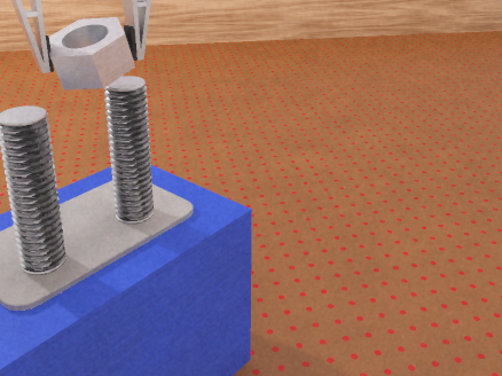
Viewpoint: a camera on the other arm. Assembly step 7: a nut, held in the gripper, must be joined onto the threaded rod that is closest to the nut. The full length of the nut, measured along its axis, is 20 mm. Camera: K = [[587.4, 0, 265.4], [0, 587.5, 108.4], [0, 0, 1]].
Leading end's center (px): [97, 68]
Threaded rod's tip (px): [124, 82]
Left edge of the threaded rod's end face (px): [105, 83]
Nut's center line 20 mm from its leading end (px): [85, 36]
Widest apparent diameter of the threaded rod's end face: 39 px
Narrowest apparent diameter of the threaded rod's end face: 12 px
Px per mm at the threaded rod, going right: 1.8
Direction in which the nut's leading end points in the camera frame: [0.14, 0.79, 0.59]
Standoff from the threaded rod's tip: 10.9 mm
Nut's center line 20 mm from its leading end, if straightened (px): [93, 32]
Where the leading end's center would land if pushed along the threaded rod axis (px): [98, 87]
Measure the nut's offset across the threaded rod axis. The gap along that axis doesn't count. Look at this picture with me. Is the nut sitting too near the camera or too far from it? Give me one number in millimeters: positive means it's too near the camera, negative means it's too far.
+6.6 mm
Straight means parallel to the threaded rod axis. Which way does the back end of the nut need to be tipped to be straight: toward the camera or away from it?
The back end needs to be tipped away from the camera.
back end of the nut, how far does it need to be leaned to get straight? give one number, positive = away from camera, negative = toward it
+12.3°
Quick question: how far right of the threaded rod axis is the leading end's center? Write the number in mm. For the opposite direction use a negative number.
-14.2
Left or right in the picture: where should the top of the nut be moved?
Right
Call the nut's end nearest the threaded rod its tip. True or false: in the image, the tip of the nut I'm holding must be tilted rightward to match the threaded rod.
False
